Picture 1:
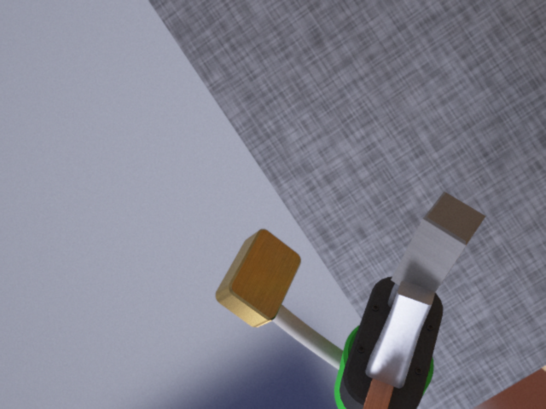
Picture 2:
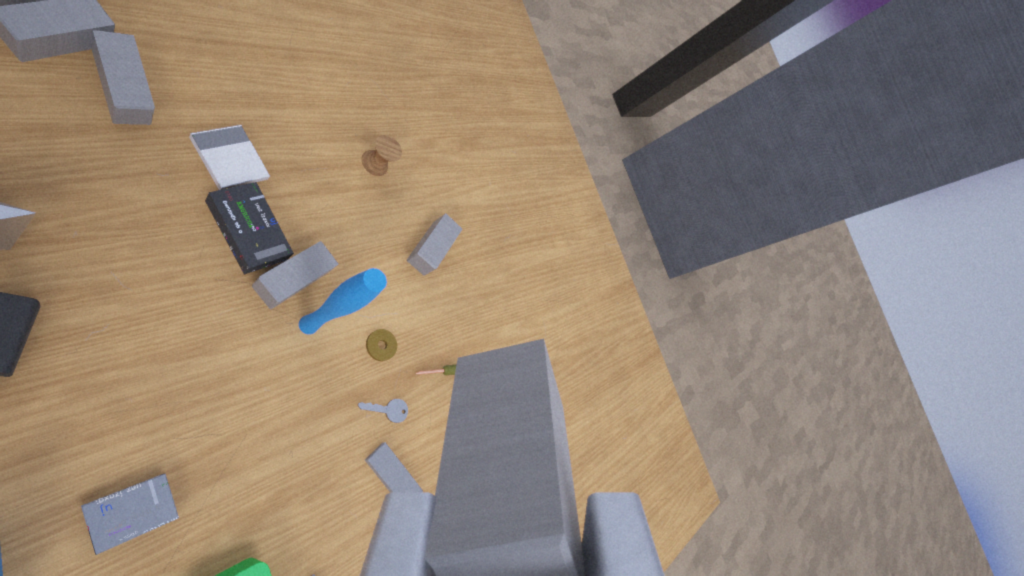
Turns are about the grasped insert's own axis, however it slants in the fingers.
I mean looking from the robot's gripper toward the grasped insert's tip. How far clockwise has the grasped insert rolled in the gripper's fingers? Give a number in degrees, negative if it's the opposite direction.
-14.8

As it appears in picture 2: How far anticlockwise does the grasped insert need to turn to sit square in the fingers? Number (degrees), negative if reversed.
-14.8

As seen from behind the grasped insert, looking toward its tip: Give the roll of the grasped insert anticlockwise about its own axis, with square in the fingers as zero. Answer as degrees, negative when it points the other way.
14.8
